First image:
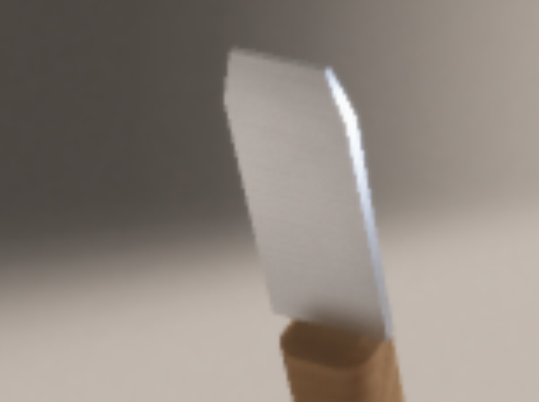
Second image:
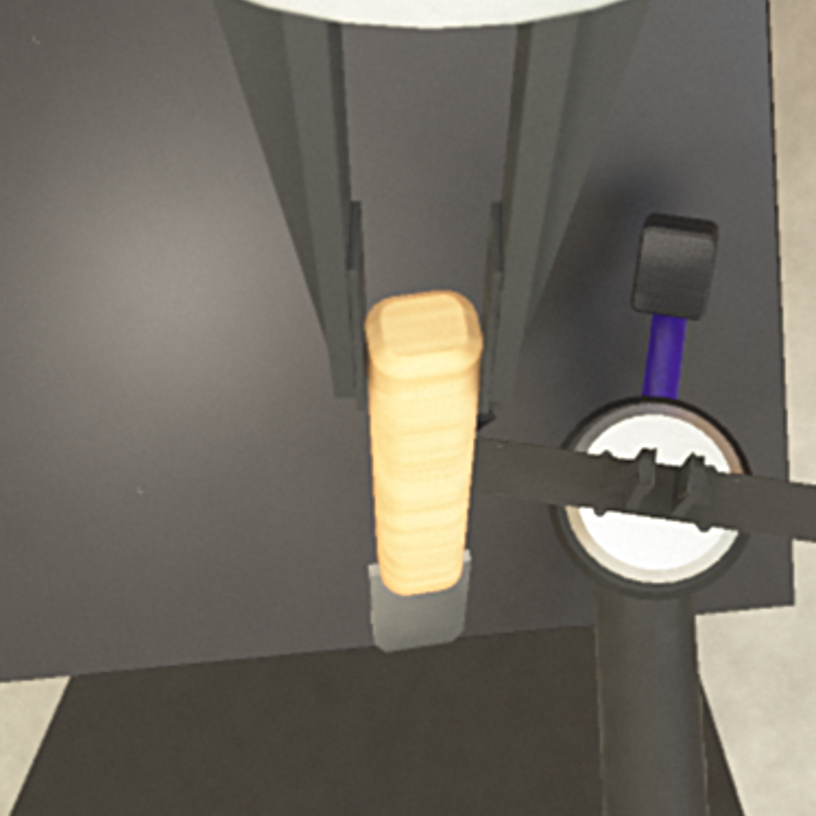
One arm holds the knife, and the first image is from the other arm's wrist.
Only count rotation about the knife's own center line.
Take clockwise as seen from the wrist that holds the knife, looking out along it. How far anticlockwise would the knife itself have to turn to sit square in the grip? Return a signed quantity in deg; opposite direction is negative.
-11
